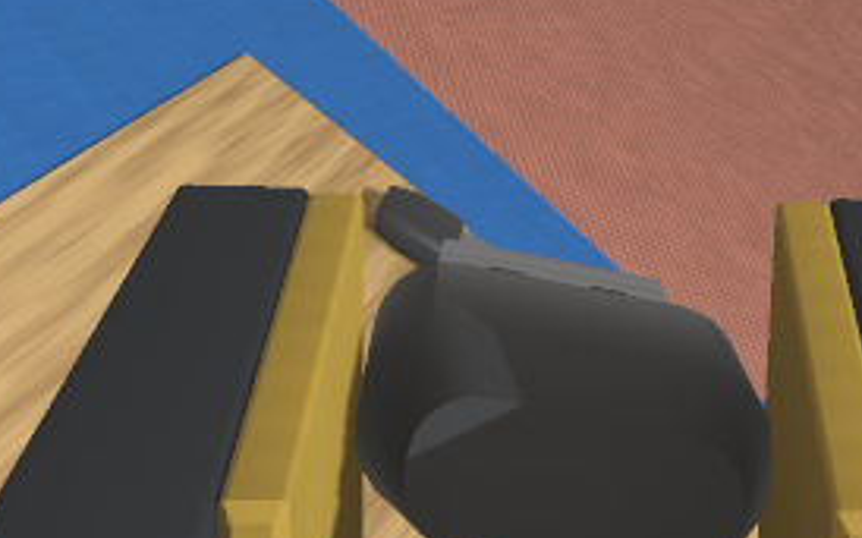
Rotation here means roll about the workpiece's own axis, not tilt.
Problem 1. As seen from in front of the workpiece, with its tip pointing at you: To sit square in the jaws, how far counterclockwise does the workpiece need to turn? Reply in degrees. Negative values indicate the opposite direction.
-10
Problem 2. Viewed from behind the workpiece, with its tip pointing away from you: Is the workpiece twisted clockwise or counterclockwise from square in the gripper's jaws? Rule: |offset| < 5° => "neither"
clockwise
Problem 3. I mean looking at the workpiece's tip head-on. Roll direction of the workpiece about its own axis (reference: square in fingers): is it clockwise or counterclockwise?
counterclockwise
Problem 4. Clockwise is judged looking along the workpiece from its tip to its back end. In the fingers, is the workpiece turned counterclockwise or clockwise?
counterclockwise
